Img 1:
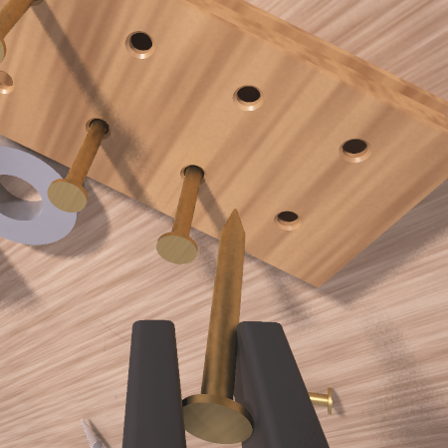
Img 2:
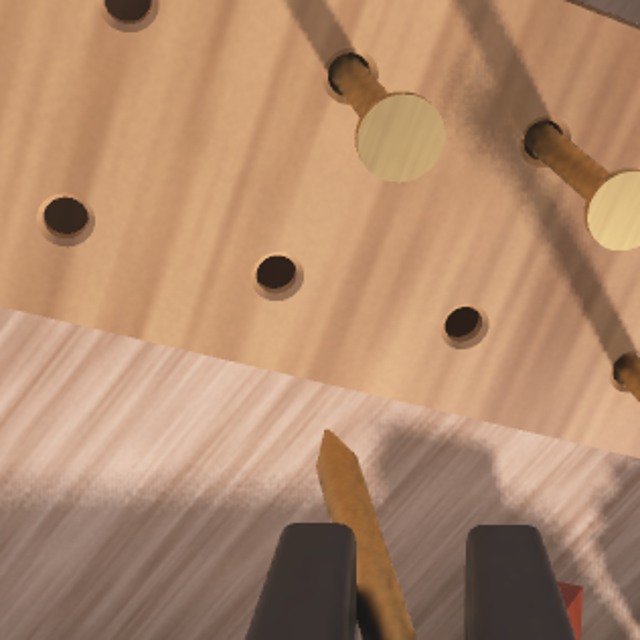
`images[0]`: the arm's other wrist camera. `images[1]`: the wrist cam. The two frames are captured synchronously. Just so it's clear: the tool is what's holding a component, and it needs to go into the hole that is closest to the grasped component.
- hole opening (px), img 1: (248, 98)
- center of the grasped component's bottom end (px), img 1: (235, 210)
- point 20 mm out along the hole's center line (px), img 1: (239, 160)
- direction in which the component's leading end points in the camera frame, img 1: [0.25, -0.59, 0.76]
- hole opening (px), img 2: (277, 276)
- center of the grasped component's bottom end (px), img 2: (327, 431)
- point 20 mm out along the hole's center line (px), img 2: (306, 355)
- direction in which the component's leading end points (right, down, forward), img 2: [-0.19, -0.47, 0.86]
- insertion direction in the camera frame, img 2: [-0.21, -0.45, 0.87]
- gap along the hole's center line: 33.5 mm
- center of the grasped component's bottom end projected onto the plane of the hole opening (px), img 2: (274, 284)
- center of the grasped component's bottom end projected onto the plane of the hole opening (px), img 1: (250, 94)

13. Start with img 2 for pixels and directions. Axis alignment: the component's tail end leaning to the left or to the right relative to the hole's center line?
left

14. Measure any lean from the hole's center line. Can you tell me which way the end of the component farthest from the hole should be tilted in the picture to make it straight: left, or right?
Right

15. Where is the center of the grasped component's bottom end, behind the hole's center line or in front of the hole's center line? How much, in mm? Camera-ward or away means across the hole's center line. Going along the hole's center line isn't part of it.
0.7 mm behind

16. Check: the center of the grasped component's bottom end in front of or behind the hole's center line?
behind

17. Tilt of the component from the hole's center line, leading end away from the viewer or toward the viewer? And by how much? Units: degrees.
1 degree toward

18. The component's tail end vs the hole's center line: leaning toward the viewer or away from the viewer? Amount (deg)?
1 degree away

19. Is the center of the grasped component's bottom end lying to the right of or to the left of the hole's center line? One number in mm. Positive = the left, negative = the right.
0.6

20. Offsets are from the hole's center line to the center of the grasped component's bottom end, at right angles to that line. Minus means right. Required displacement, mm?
-0.6 mm
